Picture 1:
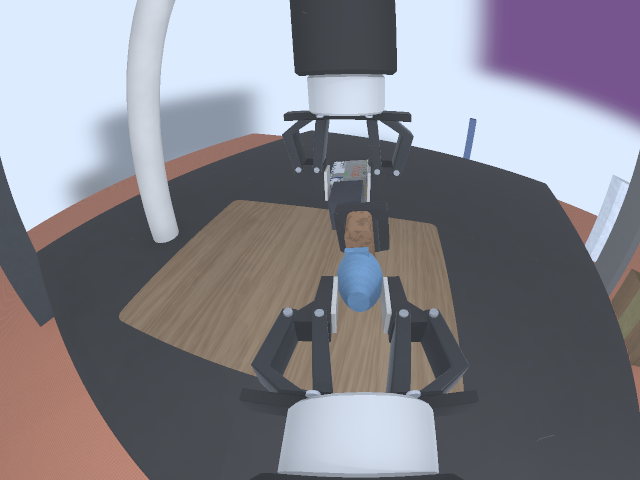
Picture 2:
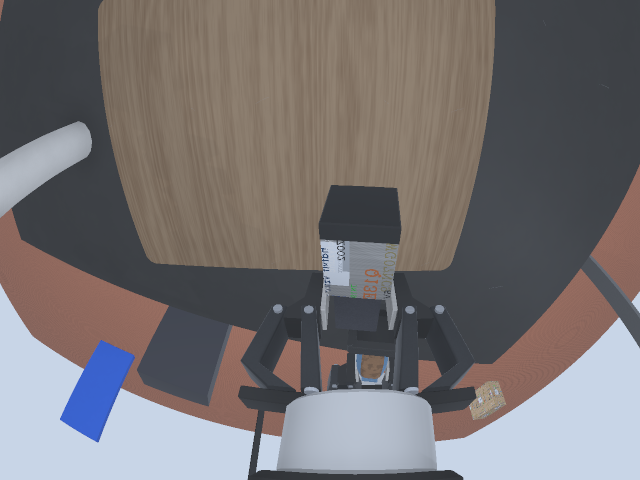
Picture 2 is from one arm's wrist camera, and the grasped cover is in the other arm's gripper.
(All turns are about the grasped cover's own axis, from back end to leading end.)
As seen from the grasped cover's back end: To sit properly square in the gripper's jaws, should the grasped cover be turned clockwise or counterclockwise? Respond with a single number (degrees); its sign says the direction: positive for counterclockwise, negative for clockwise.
-7
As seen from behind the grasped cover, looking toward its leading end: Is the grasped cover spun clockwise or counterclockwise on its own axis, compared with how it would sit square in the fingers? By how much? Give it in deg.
Counterclockwise, 7 degrees
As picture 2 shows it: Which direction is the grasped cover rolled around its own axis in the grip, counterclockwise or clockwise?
Clockwise
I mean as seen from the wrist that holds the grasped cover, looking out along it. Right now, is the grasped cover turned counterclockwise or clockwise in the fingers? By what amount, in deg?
Counterclockwise, 7 degrees
